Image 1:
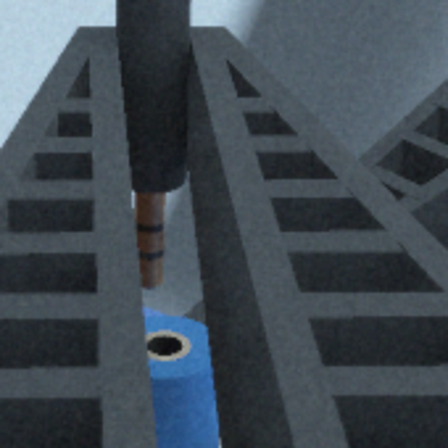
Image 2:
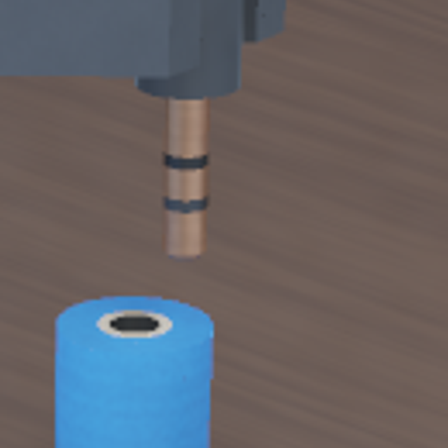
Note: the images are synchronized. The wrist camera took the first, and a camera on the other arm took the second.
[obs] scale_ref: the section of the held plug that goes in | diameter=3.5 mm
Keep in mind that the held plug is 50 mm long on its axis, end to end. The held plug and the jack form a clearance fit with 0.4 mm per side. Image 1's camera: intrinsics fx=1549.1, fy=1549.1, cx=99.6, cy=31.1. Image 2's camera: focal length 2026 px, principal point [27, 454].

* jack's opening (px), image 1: [164, 345]
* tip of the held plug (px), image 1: [148, 283]
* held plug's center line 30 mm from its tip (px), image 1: [153, 46]
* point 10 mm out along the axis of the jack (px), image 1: [164, 271]
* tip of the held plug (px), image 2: [184, 255]
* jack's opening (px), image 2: [134, 324]
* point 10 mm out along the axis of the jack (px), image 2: [137, 207]
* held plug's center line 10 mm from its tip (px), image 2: [186, 134]
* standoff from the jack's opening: 6.2 mm
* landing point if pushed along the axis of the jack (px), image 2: [181, 327]
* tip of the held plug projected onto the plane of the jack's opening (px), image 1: [148, 329]
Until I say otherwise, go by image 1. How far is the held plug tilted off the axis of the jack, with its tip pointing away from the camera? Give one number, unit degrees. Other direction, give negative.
0
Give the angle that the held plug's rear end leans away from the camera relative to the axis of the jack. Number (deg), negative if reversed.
0
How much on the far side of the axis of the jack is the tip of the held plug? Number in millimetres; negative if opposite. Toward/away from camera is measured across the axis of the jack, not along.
3.4
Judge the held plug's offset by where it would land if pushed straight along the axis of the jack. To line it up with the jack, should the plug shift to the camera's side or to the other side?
the camera's side
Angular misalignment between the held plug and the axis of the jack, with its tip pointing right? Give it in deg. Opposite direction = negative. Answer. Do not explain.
-1
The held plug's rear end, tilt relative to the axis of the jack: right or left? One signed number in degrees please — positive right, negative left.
1
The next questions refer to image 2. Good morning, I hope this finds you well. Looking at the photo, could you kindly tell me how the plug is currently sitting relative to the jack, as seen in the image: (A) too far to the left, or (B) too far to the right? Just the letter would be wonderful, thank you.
B
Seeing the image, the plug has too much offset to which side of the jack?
The right
